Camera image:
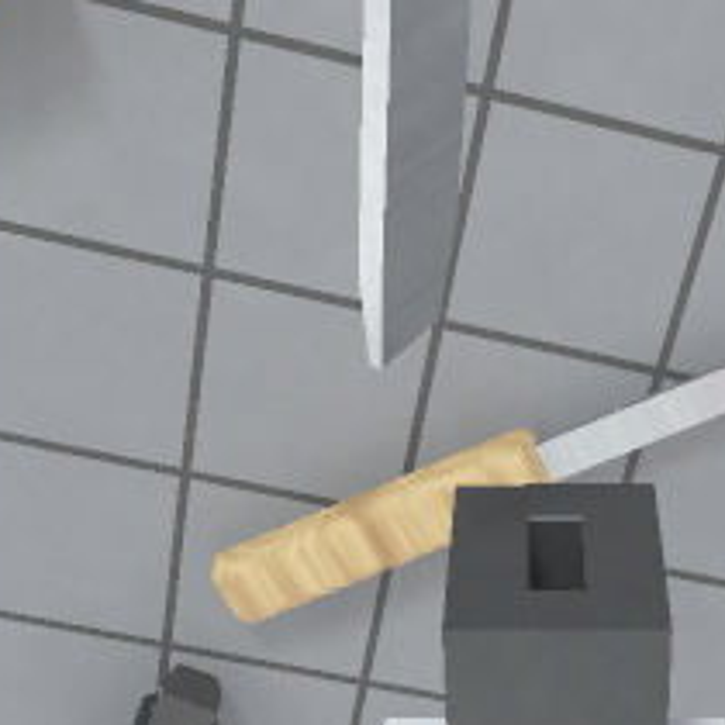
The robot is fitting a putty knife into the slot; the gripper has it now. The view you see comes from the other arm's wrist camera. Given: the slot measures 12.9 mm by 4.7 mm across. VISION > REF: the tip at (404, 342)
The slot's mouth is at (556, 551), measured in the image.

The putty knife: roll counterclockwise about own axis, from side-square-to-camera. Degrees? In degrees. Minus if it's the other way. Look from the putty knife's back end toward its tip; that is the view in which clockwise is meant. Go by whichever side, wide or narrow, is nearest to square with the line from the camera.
-31
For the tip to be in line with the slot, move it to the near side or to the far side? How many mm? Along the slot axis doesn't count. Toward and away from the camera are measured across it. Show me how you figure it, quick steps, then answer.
Tip at (404, 342), slot at (556, 551)
Gap along the axis ≈ 21.3 mm
Pushed straight in, it lands at (418, 590)
Its miss has a component of 36.1 px to the near side
Scale that way ≈ 5.66 px/mm
Offset = 36.1 / 5.66 = 6.4 mm
Answer: Far side, 6.4 mm
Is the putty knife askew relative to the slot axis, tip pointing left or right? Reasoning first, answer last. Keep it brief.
Tip at (404, 342)
20 mm back along its center line: (416, 86)
If it were straight, that would be at (389, 59)
The difference has a component of 28.4 px right
At about 14.81 px/mm, that's 28.4 / 14.81 = 1.9 mm
Its back end leans asin(1.9 / 20) = 5° that way, so its tip points left
Answer: Left
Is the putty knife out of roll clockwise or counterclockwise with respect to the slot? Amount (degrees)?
Clockwise, 29°
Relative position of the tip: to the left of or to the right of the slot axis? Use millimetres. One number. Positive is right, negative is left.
-11.7
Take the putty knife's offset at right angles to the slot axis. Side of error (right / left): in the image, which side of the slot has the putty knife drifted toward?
Left
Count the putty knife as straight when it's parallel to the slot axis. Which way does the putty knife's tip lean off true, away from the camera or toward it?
Away
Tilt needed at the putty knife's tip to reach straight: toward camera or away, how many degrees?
Toward, 13°
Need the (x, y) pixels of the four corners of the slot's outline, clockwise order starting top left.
(529, 517), (581, 517), (584, 587), (528, 588)
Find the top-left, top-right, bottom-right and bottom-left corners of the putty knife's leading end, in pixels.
(369, 364), (427, 315), (438, 320), (380, 369)
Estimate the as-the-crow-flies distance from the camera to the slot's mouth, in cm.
14.8 cm
